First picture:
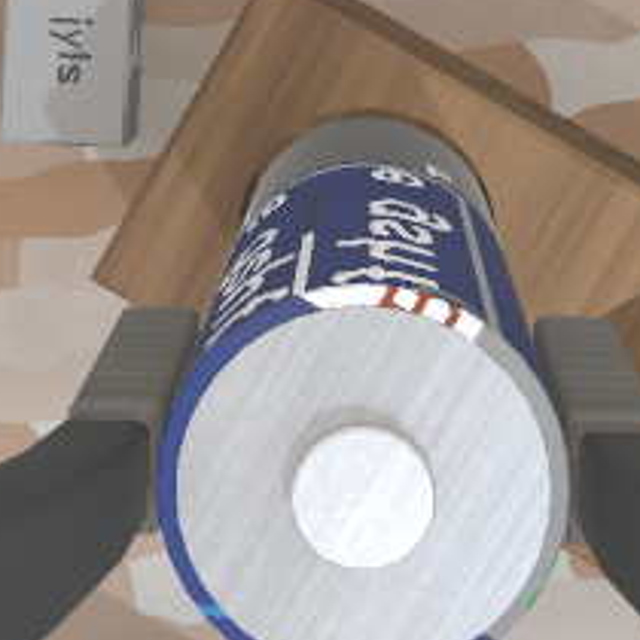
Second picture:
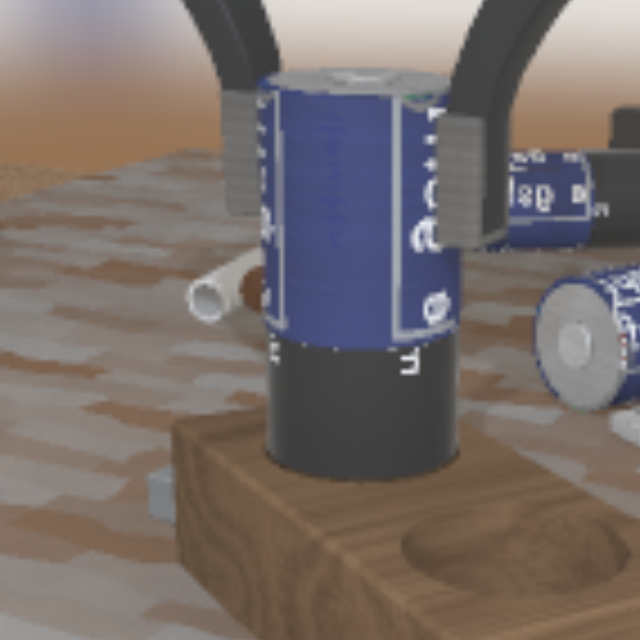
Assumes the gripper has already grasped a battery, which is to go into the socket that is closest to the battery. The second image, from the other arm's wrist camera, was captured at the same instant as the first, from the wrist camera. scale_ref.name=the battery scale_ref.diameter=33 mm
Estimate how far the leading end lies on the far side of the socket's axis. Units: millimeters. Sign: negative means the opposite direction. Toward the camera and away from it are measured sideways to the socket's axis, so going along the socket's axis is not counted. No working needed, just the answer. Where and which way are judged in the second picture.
0
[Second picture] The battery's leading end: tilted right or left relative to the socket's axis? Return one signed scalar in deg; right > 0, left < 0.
0
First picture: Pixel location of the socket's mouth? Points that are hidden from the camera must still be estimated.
[366, 235]
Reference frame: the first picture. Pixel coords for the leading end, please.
[368, 239]
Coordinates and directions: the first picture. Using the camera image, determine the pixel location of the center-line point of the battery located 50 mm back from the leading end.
[364, 422]
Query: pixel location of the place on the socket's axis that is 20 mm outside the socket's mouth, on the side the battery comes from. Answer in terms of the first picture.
[365, 291]
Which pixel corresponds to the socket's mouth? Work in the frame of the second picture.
[362, 447]
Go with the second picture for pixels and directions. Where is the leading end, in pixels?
[362, 447]
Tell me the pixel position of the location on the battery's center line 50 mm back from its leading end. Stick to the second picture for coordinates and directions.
[362, 152]
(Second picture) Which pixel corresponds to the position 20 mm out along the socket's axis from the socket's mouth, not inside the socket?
[362, 335]
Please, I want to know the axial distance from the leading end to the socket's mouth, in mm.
0 mm
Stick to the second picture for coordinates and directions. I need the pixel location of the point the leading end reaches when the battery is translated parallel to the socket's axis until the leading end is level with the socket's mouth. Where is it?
[362, 447]
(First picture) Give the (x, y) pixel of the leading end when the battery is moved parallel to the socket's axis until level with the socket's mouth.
[368, 238]
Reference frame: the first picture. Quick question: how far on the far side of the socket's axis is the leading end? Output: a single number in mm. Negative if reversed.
0
